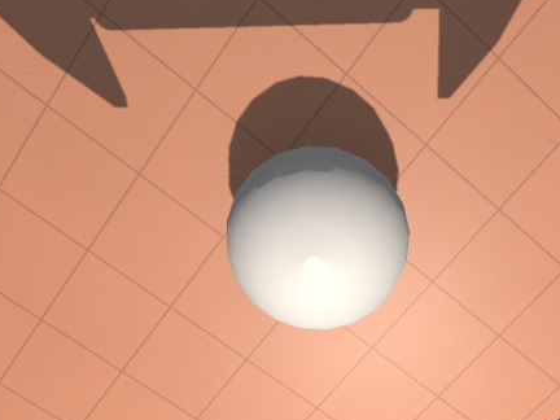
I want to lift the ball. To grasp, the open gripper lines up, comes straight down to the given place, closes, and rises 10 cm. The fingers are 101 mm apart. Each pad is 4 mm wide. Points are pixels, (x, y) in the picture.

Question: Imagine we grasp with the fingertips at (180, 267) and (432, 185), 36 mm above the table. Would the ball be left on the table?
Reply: No.
